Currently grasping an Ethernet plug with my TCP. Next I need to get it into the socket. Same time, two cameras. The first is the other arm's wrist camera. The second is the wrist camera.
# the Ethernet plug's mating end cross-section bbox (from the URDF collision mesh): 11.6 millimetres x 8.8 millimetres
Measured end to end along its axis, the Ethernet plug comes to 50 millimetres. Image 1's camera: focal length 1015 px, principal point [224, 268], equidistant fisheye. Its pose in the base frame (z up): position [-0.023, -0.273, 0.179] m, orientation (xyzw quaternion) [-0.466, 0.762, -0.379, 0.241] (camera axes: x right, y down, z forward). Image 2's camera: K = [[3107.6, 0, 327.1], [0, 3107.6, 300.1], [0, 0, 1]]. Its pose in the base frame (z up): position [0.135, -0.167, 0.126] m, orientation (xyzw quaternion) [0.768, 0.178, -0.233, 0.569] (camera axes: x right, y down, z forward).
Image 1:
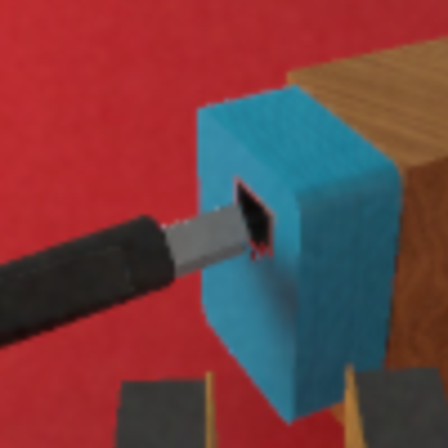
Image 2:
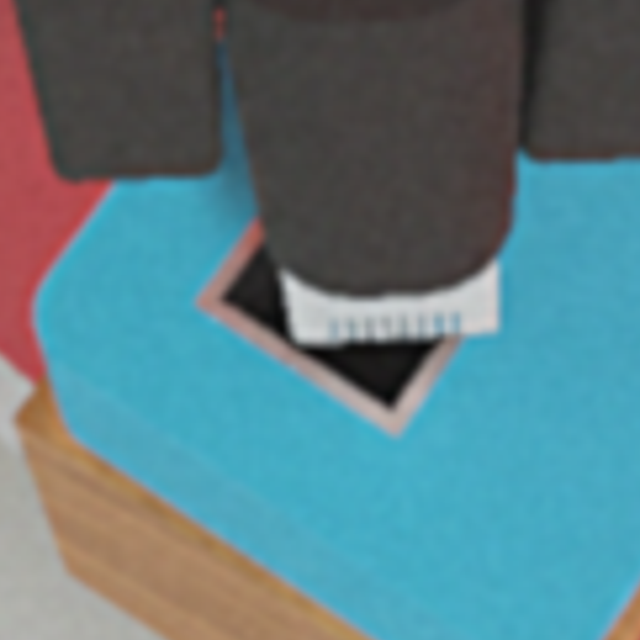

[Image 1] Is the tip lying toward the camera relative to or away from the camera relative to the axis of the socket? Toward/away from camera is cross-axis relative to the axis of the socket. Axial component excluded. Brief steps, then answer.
Image 1: tip at [231, 224], socket at [254, 215]
Image 2: tip at [393, 284], socket at [339, 307]
Let g be the gap along the axis, d the offset away from image 1's camera, and s the offset downward in image 1
s ≈ 0.2 mm
In image 1 it looks 4.2 mm out along the axis: 0.92 g + 0.39 d = 4.2
In image 2 it looks 3.1 mm across the axis (right is positive): 1.0 d - 0.09 s = 3.1
Solving: g = 3.2 mm, d = 3.1 mm
=> away
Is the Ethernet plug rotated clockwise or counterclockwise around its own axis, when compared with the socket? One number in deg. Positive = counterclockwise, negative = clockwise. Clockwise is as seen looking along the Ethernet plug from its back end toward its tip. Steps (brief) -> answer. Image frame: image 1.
Across its tip, its midline runs from [223, 200] to [239, 247]
Matched to the socket, that would run from [231, 203] to [232, 244]
So it's rolled about 37° counterclockwise
=> 37
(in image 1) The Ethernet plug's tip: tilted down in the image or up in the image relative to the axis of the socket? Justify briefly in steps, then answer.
Tip at [231, 224]
20 mm back along its center line: [130, 260]
If it were straight, that would be at [126, 255]
The difference has a component of 5.7 px down in the image
At about 5.91 px/mm, that's 5.7 / 5.91 = 1.0 mm
Its back end leans asin(1.0 / 20) = 3° that way, so its tip points up in the image
=> up
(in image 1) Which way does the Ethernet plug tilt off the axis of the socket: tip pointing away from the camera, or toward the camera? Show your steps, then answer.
If it were straight, the Ethernet plug would be seen about 68° from end-on
It's seen about 65° from end-on
Its back end leans 68 - 65 = 3° toward the camera, so its tip points away from the camera
=> away
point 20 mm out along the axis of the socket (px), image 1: [149, 246]
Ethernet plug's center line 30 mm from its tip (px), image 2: [376, 76]
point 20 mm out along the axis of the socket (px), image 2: [343, 198]
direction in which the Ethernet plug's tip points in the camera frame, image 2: [0.05, 0.33, 0.94]
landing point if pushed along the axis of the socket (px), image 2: [392, 300]
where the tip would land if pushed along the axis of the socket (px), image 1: [248, 219]
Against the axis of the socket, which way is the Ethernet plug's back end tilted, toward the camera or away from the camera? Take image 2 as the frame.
away
